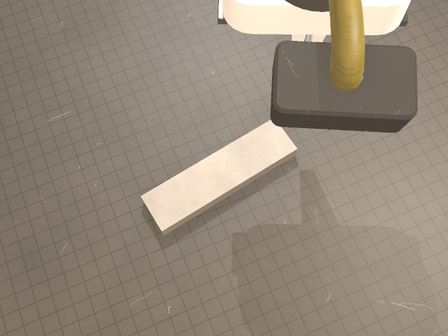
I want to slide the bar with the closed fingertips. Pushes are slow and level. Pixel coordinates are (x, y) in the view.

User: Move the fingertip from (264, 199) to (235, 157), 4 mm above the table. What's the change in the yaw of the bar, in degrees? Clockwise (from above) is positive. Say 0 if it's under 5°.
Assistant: -27

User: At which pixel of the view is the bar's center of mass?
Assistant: (220, 174)

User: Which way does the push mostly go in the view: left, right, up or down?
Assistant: up
